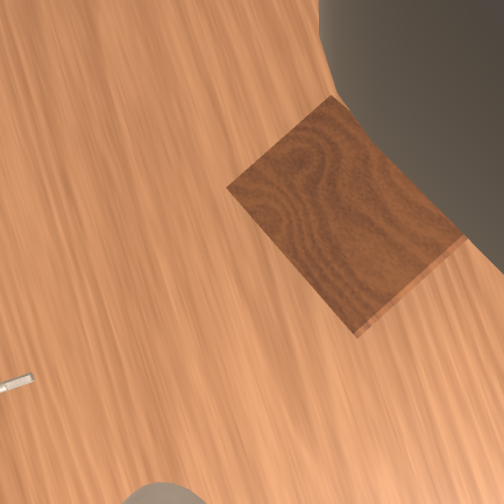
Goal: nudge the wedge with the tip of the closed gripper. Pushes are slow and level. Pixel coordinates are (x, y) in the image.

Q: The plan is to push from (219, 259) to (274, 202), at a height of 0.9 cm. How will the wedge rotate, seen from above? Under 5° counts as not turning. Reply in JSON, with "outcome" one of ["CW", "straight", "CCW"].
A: {"outcome": "CW"}
